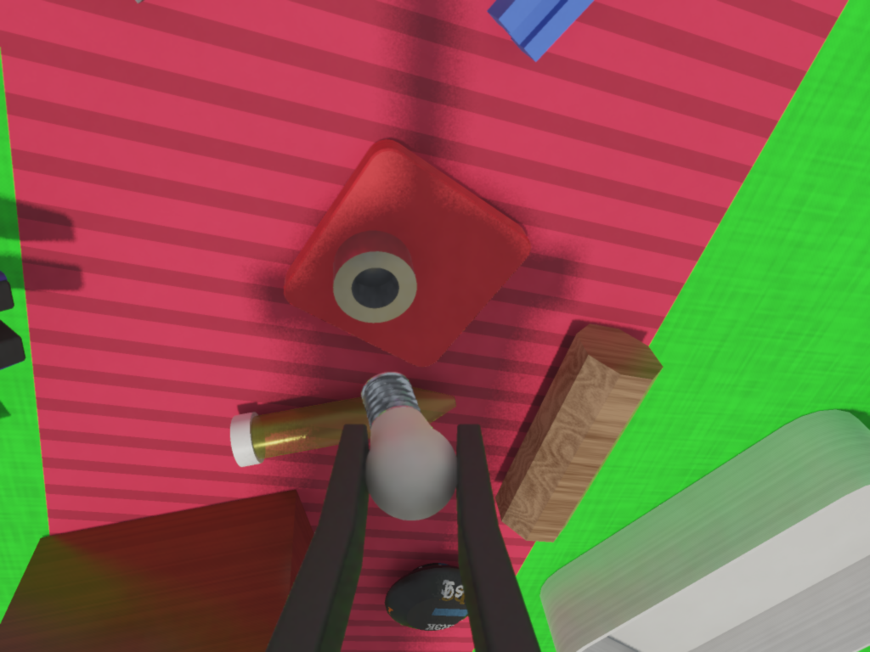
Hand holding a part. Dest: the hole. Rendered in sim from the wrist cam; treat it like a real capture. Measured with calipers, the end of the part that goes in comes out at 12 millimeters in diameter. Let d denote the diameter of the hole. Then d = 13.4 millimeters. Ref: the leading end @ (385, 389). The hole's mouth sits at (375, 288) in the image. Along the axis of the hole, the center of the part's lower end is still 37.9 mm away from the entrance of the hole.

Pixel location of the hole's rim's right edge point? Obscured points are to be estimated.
(399, 286)

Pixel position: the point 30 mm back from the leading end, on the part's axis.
(418, 493)

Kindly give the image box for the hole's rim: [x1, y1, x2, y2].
[351, 267, 399, 308]

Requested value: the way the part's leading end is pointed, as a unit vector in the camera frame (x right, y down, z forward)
[-0.28, -0.61, 0.74]

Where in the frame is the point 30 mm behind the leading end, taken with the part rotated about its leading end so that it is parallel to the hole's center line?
(396, 489)

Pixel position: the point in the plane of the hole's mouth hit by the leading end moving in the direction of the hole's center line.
(376, 302)

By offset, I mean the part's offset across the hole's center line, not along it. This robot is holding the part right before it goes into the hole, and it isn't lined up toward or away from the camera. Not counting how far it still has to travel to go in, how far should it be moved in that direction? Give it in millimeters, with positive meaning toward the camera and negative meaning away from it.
+5 mm

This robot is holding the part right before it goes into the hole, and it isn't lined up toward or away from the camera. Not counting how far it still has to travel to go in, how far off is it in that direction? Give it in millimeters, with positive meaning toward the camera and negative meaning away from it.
-5 mm

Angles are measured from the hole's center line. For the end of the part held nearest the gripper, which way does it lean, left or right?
right

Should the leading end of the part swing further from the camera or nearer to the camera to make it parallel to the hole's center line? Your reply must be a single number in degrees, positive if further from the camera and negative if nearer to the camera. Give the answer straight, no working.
5

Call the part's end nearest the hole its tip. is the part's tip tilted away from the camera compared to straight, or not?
no

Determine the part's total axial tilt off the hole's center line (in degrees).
10°
